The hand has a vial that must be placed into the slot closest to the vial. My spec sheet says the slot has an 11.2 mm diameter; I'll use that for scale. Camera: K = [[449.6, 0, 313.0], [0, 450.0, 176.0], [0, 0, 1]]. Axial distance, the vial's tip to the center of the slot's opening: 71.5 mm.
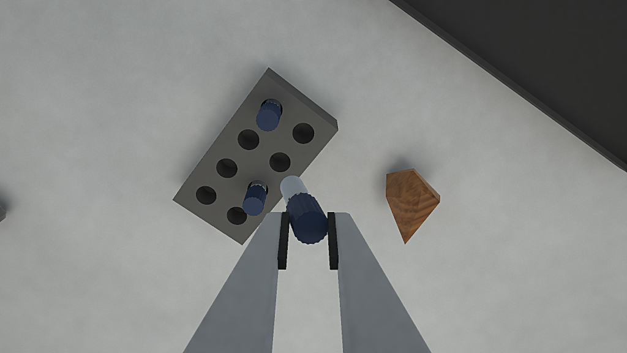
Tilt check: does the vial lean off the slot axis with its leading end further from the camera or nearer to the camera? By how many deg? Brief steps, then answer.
Leading end at (291, 185)
30 mm back along its center line: (307, 219)
If it were straight, that would be at (285, 226)
The difference has a component of 8.0 px nearer to the camera
At about 2.98 px/mm, that's 8.0 / 2.98 = 2.7 mm
Its back end leans asin(2.7 / 30) = 5° that way, so its leading end points further from the camera
So: Further, 5°
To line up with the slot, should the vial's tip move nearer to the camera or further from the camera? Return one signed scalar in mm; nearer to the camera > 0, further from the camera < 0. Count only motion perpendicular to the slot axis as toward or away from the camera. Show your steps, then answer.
Leading end at (291, 185), slot at (303, 133)
Gap along the axis ≈ 71.5 mm
Pushed straight in, it lands at (298, 128)
Its miss has a component of 4.5 px nearer to the camera
Scale that way ≈ 1.9 px/mm
Offset = 4.5 / 1.9 = 2.4 mm
So: -2.4
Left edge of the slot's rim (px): (292, 132)
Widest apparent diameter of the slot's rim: 22 px
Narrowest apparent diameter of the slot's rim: 21 px
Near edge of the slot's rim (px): (304, 122)
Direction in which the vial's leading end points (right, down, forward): [-0.21, -0.32, 0.93]
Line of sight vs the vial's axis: 22°
